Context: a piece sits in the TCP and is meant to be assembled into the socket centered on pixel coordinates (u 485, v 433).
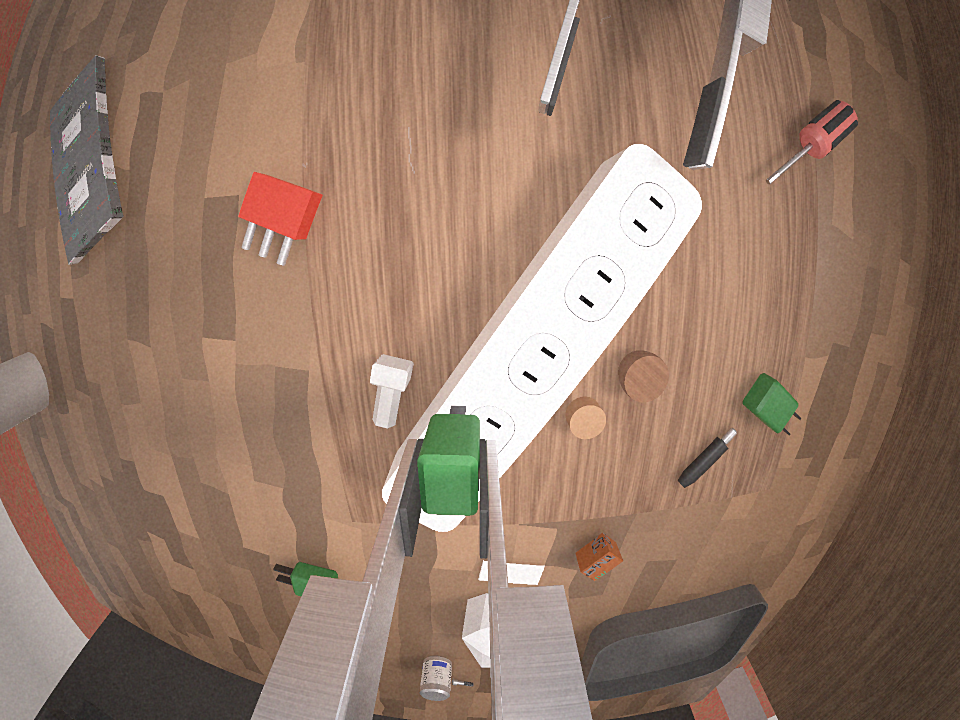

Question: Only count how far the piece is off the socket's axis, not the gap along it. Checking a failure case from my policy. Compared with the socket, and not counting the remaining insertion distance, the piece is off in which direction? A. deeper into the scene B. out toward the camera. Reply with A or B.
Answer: B
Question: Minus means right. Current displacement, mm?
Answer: 12 mm
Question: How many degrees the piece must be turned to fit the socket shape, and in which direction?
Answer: 34° clockwise
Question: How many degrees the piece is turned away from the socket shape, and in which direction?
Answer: 34° counterclockwise
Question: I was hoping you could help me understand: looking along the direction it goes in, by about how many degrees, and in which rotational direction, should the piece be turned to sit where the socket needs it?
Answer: 34° clockwise
